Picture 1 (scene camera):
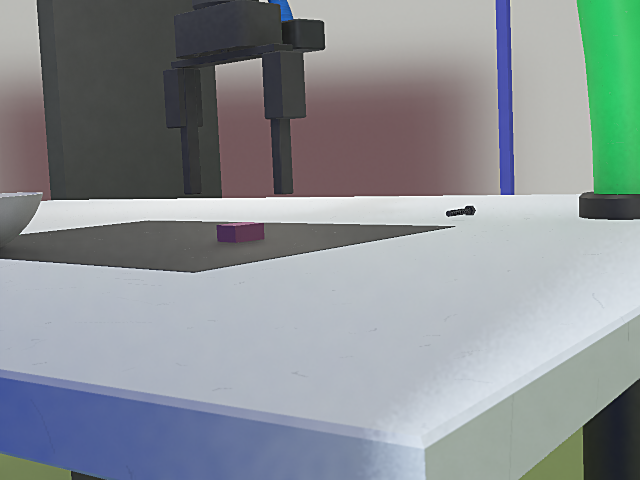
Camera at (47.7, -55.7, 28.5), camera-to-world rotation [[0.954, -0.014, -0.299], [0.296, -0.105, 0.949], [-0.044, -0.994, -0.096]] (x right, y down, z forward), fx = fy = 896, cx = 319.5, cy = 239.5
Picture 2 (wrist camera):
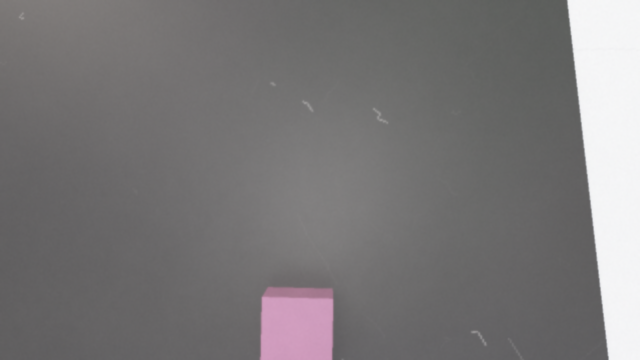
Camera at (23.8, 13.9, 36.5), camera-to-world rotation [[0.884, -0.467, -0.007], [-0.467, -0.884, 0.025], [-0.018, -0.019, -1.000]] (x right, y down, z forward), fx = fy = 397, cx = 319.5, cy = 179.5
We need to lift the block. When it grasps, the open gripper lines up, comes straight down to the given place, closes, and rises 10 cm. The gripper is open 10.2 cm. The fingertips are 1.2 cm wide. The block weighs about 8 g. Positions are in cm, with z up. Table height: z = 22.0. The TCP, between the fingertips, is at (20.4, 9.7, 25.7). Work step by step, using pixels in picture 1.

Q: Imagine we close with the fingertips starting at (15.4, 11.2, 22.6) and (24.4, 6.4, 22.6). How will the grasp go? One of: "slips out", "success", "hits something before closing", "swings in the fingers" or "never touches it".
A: Open fingertips: (188, 232) and (271, 237)
Their height above the table: 0.6 cm
Way in: clear.
The fingers overlap it by 0.8 cm from their tips.
Width at the pads: 2.3 cm
Once gripped, the pads press on it head-on.
Weight: about 8 g
Center of mass: (240, 232), 1.2 cm horizontally from the middle of where it's gripped
The pads can hold that.
Answer: success
